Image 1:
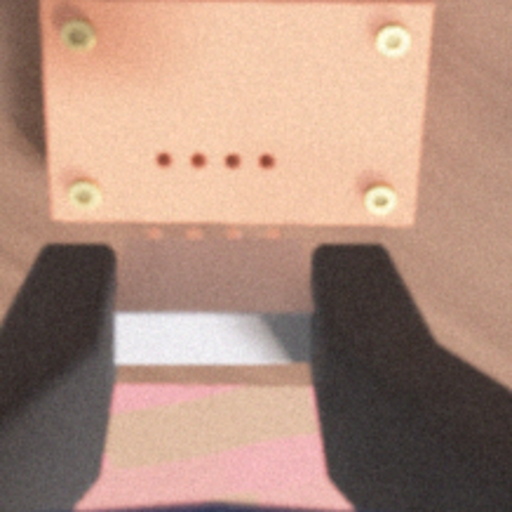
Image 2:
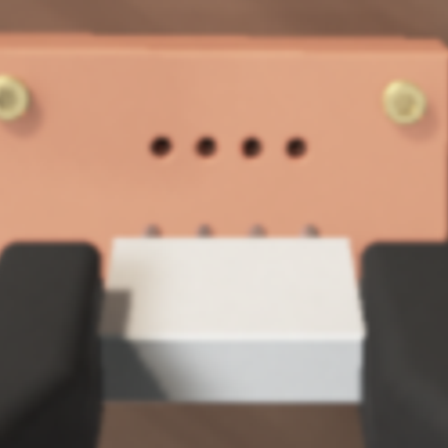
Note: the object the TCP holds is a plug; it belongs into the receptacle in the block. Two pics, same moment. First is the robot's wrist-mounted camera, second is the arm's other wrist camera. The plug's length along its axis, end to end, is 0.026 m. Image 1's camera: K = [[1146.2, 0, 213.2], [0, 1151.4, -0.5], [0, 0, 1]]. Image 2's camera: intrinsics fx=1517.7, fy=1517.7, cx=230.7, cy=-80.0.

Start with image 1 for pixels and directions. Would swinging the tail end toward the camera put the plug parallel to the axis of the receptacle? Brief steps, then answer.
If it were straight, the plug would be seen about 34° from end-on
It's seen about 24° from end-on
Its tail end leans 34 - 24 = 10° toward the camera, so its leading end points away from the camera
So: No
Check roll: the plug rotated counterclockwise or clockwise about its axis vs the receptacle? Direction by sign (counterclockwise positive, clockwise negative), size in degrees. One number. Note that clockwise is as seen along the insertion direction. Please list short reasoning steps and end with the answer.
Across its leading end, its midline runs from (147, 235) to (280, 235)
Matched to the receptacle, that would run from (147, 234) to (280, 236)
So it's rolled about 1° counterclockwise
So: 1
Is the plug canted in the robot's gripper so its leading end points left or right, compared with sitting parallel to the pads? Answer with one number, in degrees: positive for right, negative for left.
0
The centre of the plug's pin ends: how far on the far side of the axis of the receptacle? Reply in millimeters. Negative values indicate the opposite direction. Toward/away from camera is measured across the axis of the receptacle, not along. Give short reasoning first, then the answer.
Leading end at (213, 235), receptacle at (214, 160)
Gap along the axis ≈ 24.0 mm
Pushed straight in, it lands at (214, 140)
Its miss has a component of 20.0 px toward the camera
Scale that way ≈ 5.9 px/mm
Offset = 20.0 / 5.9 = 3.4 mm
So: -3.4
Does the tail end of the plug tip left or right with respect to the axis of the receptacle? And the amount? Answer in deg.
0°
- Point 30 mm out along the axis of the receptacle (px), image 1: (213, 286)
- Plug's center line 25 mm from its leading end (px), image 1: (213, 334)
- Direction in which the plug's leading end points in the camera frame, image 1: [0.00, -0.22, 0.97]
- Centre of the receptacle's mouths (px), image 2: (229, 148)
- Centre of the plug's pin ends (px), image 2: (231, 233)
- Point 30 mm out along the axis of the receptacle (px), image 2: (231, 214)
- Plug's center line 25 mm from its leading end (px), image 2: (231, 364)
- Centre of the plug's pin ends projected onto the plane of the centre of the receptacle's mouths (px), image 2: (229, 178)
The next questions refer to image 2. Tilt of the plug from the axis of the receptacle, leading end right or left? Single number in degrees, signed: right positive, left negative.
0
